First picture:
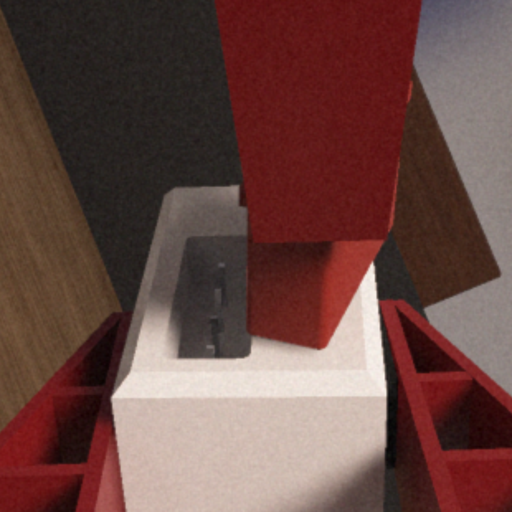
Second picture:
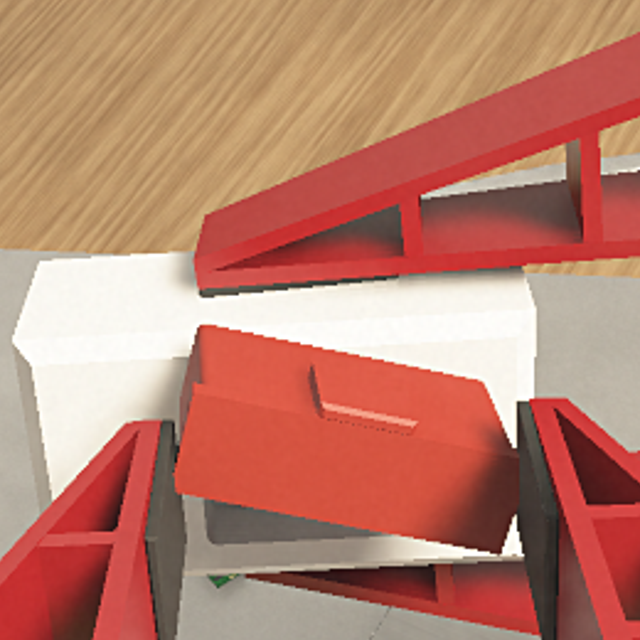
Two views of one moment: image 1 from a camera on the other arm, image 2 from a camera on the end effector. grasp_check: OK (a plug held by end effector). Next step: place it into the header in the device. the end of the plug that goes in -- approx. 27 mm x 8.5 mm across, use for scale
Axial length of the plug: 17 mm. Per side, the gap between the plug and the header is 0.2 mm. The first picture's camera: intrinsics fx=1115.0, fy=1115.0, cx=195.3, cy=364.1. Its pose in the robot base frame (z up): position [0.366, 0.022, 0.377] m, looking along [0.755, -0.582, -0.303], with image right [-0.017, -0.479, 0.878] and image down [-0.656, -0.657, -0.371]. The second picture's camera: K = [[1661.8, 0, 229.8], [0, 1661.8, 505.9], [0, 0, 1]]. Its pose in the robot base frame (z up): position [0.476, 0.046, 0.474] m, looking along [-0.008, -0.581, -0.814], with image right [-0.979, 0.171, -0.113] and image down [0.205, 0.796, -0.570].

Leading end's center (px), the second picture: [332, 393]
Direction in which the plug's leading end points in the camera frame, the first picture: [0.02, 0.79, 0.61]
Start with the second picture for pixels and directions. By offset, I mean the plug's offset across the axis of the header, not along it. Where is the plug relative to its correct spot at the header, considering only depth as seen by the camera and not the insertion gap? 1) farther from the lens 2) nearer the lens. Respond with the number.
2
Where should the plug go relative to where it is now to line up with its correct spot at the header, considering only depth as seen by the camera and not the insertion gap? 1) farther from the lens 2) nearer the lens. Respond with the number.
1
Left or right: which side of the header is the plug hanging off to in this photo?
left
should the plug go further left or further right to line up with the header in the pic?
further right
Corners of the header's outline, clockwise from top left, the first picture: [186, 236], [260, 234], [250, 358], [160, 359]
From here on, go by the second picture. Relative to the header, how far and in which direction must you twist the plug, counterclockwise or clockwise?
Twist it 17.9° counterclockwise.
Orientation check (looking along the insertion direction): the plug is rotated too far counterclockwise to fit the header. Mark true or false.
False
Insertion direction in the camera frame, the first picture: [0.07, 0.84, 0.54]
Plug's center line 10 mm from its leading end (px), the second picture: [343, 439]
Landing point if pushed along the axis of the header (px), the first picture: [324, 286]
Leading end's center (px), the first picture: [324, 275]
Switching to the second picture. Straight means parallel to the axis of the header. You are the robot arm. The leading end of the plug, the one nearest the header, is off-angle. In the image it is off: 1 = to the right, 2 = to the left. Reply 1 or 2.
2
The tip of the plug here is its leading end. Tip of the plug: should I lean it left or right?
Right.
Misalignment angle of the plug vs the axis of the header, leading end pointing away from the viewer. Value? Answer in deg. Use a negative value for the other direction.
3.1
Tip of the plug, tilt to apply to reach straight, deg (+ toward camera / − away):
3.1°
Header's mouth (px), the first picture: [215, 291]
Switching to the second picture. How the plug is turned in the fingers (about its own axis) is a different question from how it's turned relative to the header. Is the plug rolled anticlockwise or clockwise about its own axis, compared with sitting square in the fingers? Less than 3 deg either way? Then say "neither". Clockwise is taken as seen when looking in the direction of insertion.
Clockwise
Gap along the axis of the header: 1.3 mm
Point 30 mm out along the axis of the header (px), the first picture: [196, 15]
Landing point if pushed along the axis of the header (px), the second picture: [332, 386]
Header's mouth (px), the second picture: [347, 498]
